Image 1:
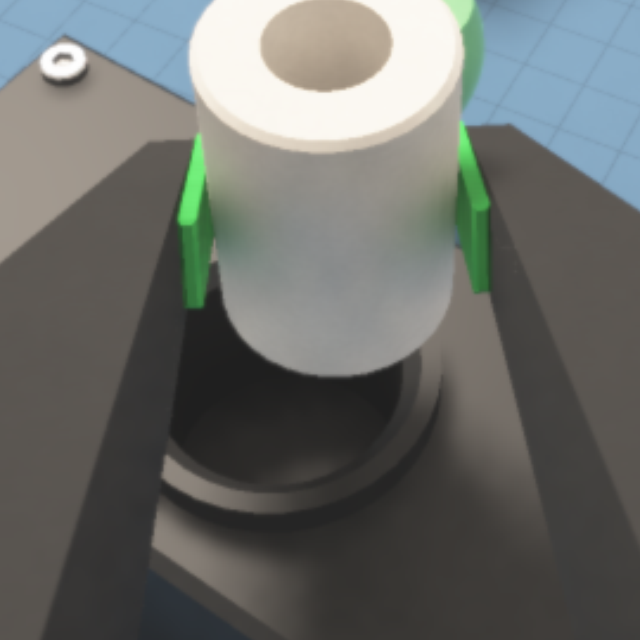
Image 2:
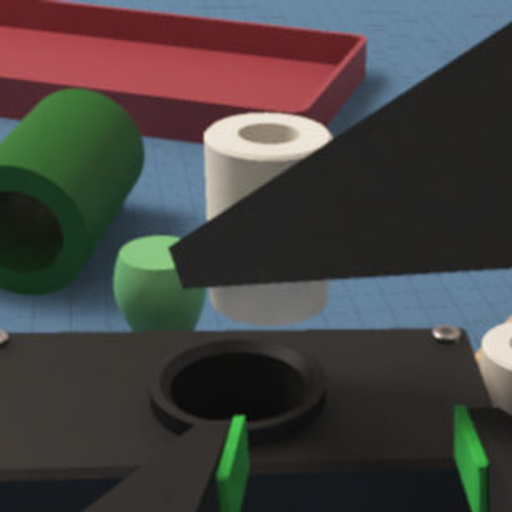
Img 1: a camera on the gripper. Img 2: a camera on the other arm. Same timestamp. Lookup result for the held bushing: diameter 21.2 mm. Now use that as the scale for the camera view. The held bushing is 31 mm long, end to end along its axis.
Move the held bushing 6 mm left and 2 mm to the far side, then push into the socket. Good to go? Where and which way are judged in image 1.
Yes. It's already straight, so go ahead.
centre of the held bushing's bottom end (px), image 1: (337, 277)
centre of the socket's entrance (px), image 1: (277, 361)
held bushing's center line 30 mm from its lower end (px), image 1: (326, 48)
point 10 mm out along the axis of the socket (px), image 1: (271, 304)
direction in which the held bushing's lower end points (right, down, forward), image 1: [0.01, 0.68, 0.73]
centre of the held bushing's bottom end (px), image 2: (269, 296)
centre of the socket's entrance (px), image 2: (238, 378)
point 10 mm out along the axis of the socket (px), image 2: (237, 332)
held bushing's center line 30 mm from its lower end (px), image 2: (268, 136)
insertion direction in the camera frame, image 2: [-0.05, 0.84, 0.54]
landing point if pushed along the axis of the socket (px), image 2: (269, 370)
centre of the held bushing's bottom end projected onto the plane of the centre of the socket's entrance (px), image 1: (341, 371)
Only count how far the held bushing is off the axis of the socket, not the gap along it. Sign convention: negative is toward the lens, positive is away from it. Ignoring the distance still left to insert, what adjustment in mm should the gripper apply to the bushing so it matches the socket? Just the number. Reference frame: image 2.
-3
